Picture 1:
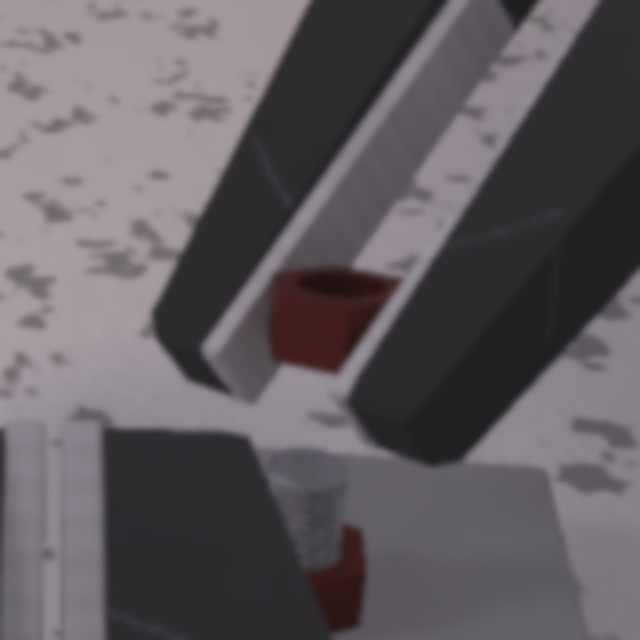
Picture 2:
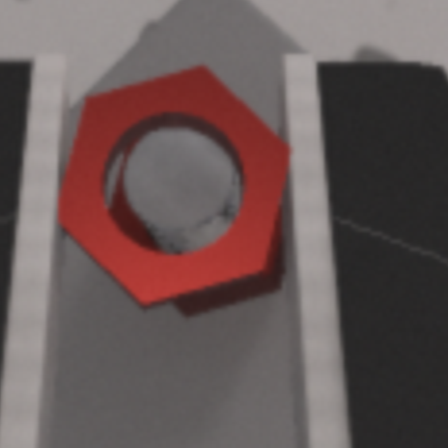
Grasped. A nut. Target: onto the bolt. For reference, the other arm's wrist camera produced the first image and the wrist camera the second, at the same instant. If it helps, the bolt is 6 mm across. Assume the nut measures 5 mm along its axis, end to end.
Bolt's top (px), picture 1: [307, 466]
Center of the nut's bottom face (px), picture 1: [337, 354]
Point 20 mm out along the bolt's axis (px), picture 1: [337, 212]
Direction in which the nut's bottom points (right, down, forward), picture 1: [-0.03, 0.96, 0.29]
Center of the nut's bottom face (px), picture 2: [173, 195]
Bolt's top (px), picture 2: [179, 174]
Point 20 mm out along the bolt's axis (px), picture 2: [105, 59]
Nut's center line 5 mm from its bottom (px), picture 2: [173, 183]
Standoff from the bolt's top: 7.7 mm
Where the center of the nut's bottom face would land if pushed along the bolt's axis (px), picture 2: [197, 230]
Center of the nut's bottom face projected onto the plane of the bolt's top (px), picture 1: [325, 448]
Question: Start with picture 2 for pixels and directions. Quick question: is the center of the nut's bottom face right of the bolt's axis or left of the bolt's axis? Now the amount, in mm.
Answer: 0.9 mm right
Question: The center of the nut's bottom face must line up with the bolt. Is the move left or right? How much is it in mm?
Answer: 0.9 mm left
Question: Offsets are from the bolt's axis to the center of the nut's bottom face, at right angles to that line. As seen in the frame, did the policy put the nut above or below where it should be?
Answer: Below
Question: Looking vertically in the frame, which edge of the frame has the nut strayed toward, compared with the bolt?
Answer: The bottom edge
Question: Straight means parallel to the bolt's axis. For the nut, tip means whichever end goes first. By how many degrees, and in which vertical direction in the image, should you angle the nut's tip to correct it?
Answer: 7° down
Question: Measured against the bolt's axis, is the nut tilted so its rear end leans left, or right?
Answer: Right
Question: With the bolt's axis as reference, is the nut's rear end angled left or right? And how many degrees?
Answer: 9° right
